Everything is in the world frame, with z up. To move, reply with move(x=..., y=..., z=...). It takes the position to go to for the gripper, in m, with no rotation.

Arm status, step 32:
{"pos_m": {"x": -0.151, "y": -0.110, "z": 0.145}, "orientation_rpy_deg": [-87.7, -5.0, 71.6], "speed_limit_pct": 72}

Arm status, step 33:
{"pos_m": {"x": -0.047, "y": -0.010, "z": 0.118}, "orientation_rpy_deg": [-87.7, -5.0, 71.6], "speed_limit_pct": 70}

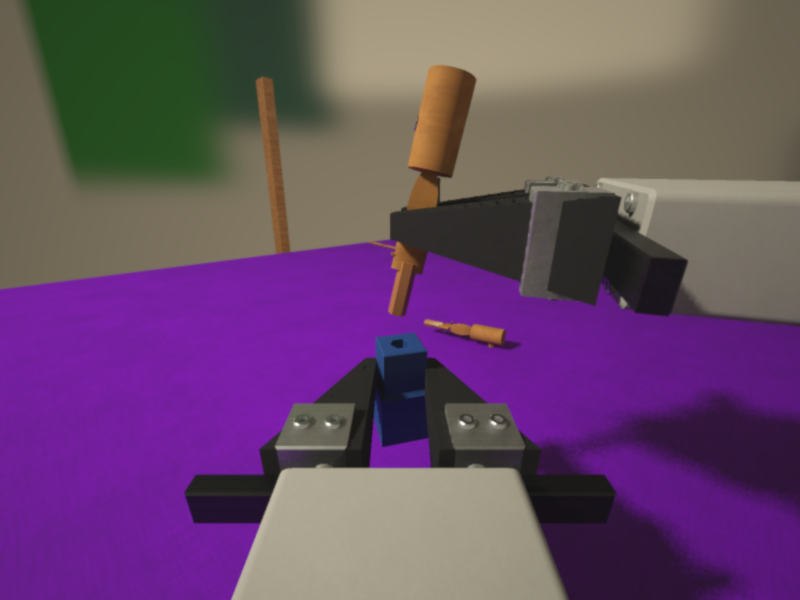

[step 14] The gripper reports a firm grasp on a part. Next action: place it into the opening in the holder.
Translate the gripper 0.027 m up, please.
move(x=-0.047, y=-0.010, z=0.145)
